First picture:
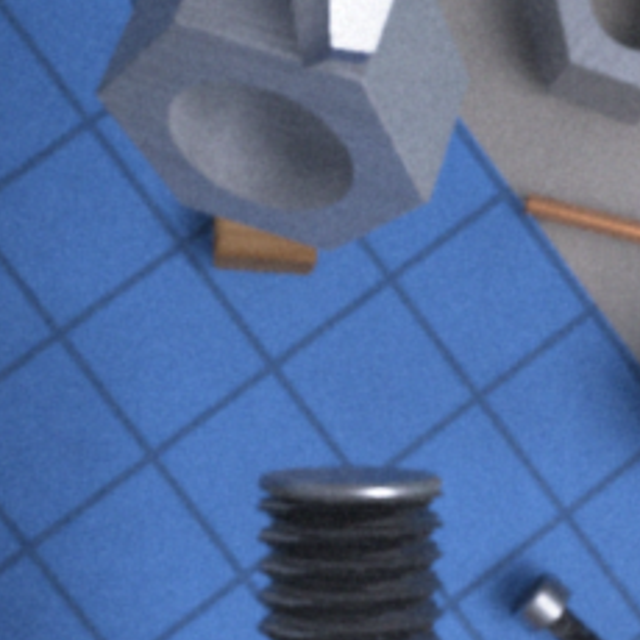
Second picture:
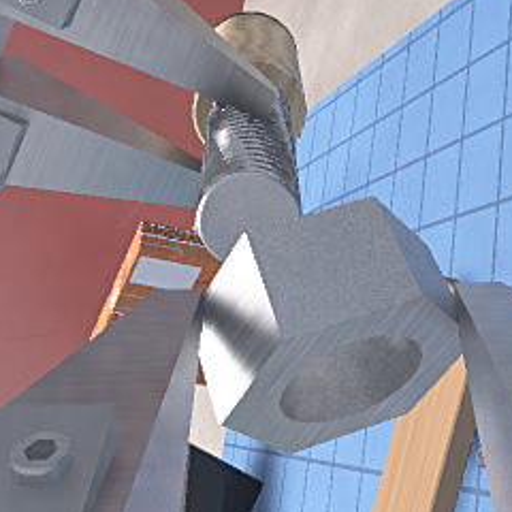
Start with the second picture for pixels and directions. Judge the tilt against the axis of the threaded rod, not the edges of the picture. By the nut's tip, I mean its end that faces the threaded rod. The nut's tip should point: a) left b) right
b
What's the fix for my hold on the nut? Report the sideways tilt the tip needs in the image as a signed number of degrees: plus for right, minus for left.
15°
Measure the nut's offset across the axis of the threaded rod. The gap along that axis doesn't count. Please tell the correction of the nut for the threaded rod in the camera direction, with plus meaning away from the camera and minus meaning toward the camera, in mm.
+6 mm
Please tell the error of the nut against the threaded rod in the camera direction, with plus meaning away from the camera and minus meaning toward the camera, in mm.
-6 mm
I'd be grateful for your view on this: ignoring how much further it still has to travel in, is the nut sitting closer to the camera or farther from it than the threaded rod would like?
closer
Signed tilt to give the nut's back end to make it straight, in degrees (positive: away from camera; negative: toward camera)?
-29°
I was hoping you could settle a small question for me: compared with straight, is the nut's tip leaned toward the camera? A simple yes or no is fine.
Yes
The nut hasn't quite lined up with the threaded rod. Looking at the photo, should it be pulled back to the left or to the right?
It should be pulled back to the left.
